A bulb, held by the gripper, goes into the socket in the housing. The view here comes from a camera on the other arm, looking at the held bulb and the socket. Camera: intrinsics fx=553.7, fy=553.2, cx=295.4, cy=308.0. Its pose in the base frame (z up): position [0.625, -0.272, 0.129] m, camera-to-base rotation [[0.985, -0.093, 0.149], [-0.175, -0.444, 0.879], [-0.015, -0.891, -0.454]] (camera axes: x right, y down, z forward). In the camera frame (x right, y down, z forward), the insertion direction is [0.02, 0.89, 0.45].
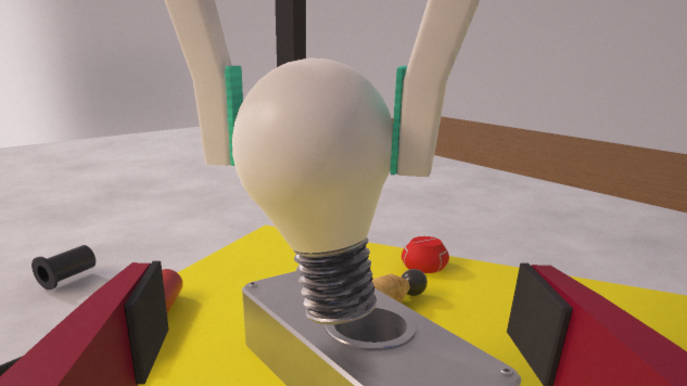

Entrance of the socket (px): [370, 323]
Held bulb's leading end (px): [341, 309]
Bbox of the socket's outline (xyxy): [333, 307, 407, 342]
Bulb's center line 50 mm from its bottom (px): [316, 167]
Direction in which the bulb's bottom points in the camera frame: [0.19, 0.90, 0.38]
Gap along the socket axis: 10.3 mm
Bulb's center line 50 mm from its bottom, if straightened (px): [344, 166]
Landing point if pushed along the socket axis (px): [340, 335]
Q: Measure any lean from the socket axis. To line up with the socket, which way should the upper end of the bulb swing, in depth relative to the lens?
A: Toward the lens
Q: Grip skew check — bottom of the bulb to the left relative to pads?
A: No
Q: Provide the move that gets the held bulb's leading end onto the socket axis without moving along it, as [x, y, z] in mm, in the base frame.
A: [12.9, 6.0, 0.0]
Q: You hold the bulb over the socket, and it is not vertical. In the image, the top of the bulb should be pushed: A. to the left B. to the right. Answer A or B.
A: B
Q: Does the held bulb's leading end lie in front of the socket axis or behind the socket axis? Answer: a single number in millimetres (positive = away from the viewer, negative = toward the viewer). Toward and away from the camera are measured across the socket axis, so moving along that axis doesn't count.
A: -9.5
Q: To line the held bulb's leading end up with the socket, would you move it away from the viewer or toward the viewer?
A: Away
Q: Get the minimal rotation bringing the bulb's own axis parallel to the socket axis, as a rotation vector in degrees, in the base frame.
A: [6, 9, 0]
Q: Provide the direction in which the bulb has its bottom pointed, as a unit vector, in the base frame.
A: [0.16, -0.10, -0.98]
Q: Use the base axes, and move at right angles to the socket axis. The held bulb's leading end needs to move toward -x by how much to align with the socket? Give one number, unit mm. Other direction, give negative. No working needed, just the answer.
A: -12.9
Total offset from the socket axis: 14.2 mm
